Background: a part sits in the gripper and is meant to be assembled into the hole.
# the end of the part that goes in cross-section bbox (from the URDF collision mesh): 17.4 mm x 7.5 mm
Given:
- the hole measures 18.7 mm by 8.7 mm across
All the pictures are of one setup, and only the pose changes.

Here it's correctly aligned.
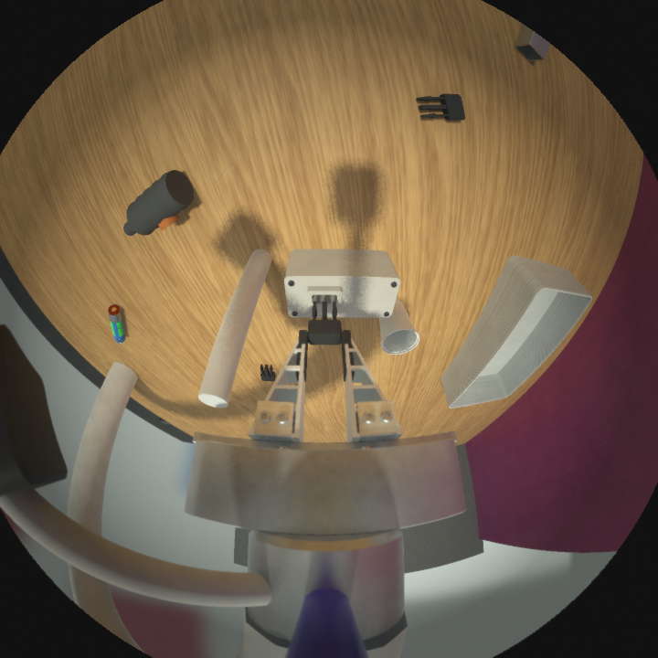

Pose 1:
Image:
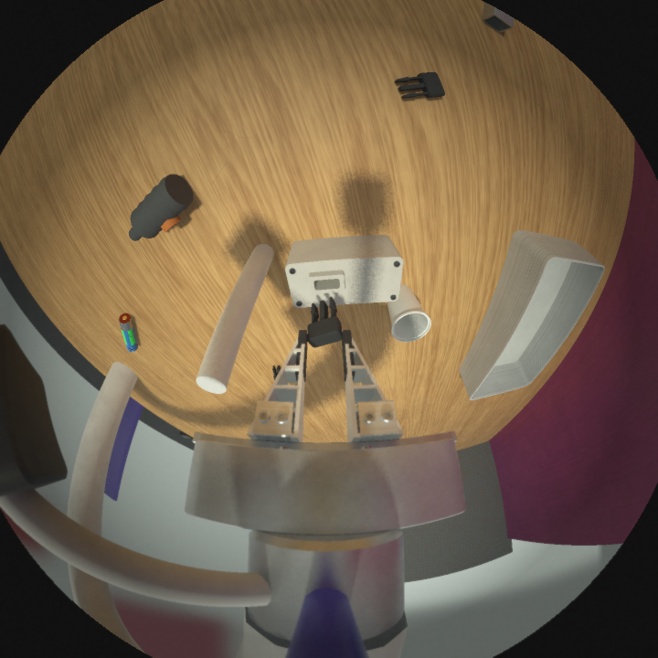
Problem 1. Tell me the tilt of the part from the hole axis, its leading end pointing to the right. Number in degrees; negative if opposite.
-1
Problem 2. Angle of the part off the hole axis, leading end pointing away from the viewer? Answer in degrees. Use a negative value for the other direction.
-5
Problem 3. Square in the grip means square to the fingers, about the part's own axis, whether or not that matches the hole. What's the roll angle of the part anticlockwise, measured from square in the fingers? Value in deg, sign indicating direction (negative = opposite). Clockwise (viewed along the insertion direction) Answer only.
+24
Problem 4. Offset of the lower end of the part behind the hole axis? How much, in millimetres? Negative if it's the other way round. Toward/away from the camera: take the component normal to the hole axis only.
+9.1
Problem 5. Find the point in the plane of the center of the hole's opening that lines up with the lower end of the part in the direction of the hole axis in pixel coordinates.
(323, 294)

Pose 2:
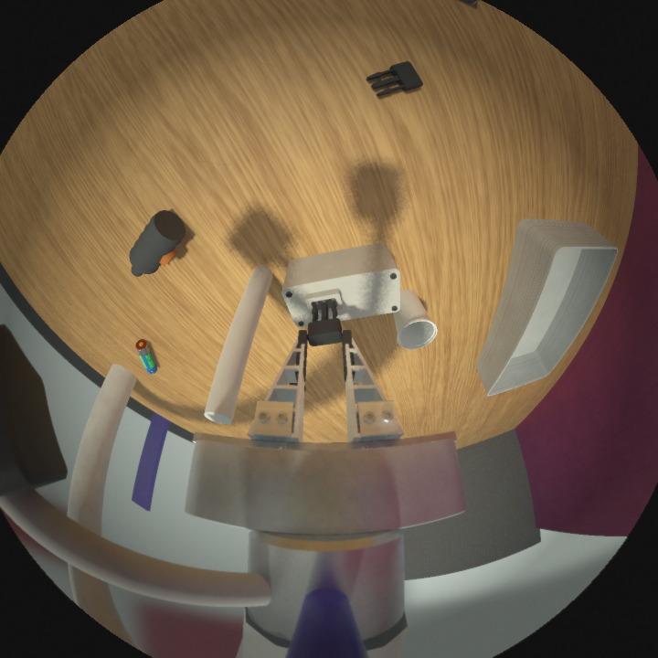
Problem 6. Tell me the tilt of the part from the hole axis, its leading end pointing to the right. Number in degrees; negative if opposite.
0
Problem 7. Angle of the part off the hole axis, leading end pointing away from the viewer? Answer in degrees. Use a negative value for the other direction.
0
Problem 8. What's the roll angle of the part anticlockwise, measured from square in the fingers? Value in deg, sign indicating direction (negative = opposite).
+13
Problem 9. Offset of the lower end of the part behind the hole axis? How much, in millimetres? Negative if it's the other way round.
+0.1
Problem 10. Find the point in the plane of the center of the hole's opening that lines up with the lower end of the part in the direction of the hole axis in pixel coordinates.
(324, 304)

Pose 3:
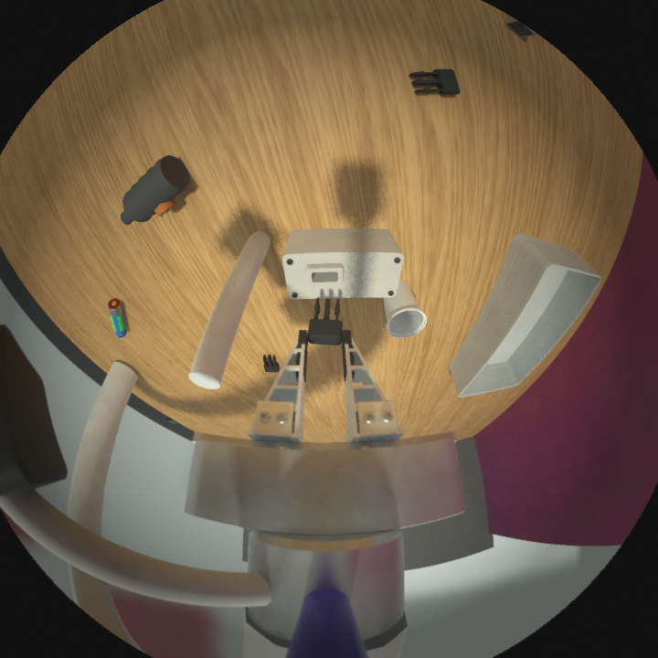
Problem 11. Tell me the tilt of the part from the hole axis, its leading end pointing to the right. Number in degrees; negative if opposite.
+5
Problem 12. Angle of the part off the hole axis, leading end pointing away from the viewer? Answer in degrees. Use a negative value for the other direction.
-6
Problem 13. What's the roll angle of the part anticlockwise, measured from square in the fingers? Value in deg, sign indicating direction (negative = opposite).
0
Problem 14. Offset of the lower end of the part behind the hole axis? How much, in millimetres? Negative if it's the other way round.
+13.4
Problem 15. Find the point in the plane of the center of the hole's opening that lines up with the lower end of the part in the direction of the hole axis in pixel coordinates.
(327, 291)

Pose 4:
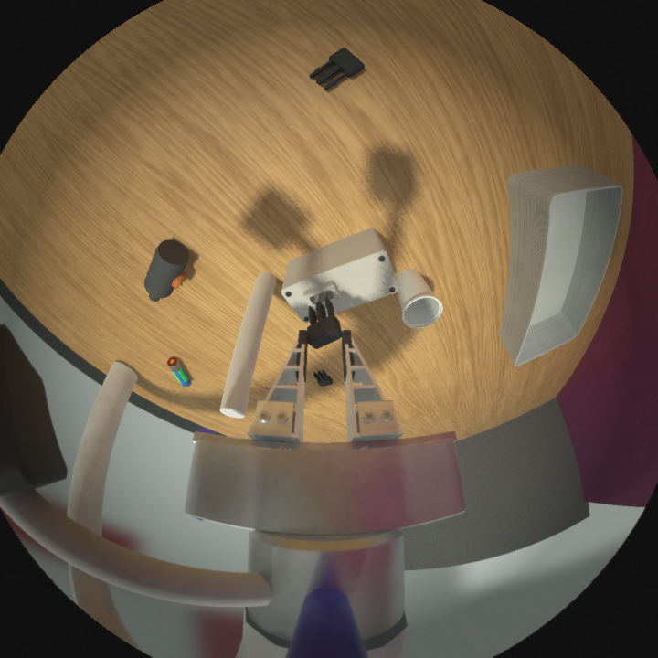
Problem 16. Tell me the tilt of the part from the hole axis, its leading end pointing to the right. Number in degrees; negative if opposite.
-6
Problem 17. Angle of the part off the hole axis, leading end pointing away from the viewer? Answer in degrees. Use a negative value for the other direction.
0
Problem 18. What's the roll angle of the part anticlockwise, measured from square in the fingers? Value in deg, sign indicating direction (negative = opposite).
+31
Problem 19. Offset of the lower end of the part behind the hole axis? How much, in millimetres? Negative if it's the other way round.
-2.7
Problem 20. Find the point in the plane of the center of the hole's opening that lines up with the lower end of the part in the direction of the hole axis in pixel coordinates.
(320, 294)
